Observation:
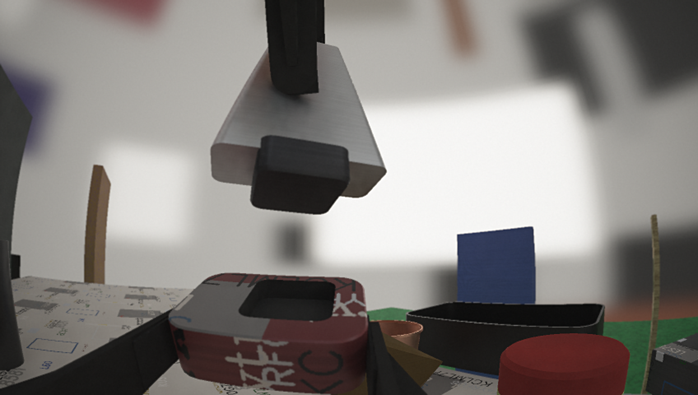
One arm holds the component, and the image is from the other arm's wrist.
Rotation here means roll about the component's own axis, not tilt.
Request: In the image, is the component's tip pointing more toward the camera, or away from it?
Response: toward
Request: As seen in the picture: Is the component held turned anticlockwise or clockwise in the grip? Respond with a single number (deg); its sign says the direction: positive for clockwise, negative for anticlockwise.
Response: +22.4
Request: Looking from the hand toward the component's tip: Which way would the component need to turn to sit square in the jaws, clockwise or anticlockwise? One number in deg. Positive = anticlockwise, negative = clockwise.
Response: -22.4
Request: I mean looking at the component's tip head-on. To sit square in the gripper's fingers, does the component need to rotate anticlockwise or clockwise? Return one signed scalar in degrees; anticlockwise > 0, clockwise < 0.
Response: +22.4
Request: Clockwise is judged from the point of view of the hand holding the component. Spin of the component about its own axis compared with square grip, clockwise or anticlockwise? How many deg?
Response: 22.4° anticlockwise
